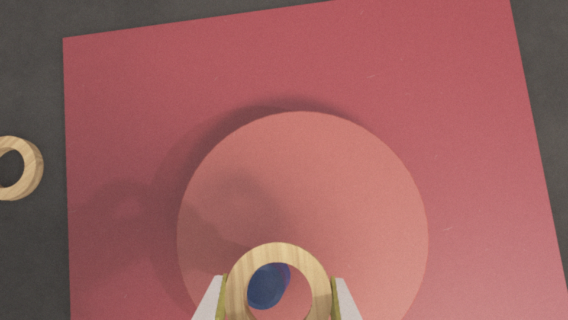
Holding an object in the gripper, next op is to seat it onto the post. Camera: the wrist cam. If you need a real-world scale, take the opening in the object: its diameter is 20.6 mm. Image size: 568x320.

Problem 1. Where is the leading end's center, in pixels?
(279, 294)

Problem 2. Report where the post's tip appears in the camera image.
(260, 287)

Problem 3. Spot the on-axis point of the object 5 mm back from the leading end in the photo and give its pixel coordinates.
(278, 296)

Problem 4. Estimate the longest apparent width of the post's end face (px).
35

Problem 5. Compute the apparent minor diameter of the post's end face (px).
33

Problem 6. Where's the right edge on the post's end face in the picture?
(277, 287)

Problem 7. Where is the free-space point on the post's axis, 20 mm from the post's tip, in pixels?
(251, 296)

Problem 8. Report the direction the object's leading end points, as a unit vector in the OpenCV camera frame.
[0.09, 0.15, 0.99]

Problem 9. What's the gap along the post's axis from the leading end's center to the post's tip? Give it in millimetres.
Unclear from nearly end-on: probably 5 to 21 mm. A look from the side would help.

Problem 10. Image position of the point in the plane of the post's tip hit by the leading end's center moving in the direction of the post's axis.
(282, 289)

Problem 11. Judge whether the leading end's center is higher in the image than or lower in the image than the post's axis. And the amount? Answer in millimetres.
0.8 mm lower

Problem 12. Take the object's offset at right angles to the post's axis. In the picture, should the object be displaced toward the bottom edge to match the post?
No

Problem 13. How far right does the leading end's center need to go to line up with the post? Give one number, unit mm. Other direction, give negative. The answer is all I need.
-7.1

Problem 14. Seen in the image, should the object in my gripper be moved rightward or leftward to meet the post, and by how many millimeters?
Leftward, 7.1 mm
